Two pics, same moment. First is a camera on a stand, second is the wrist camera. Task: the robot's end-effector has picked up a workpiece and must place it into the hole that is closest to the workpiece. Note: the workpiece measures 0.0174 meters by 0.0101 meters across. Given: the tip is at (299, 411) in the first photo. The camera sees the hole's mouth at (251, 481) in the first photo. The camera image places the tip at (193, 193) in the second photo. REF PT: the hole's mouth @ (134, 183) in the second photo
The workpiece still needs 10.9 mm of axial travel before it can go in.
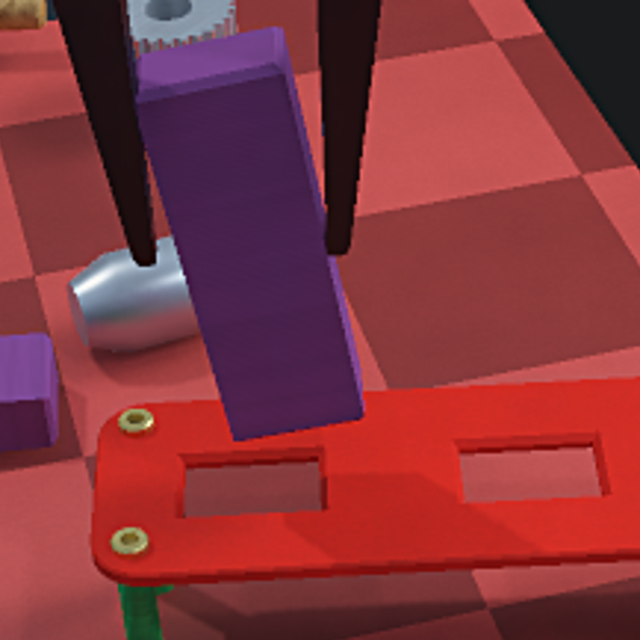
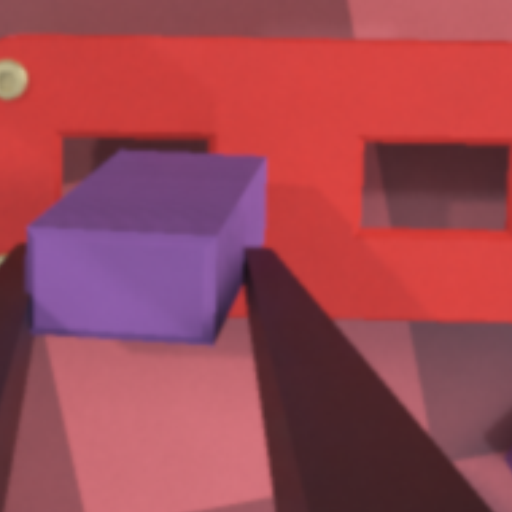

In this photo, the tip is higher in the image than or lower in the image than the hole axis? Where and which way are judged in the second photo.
Higher

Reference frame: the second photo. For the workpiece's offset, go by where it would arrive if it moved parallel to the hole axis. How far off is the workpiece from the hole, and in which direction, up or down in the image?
1 mm up

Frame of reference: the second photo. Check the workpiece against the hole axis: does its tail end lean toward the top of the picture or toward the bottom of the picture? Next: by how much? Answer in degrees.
1 deg up
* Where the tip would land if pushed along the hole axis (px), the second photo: (191, 177)
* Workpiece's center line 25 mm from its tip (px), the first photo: (257, 252)

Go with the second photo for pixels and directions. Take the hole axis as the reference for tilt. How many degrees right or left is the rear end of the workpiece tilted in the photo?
9° left.

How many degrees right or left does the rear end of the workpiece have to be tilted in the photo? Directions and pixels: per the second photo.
9° right.
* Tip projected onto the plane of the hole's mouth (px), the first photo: (303, 474)
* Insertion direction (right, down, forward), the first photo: [0.04, 0.67, 0.74]
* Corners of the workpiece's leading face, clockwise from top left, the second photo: (129, 157), (259, 162), (257, 230), (128, 224)
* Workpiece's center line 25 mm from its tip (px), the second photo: (161, 233)
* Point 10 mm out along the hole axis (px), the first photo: (246, 423)
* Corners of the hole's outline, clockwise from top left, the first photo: (184, 458), (318, 451), (320, 505), (182, 512)
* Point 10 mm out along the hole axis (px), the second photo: (133, 198)
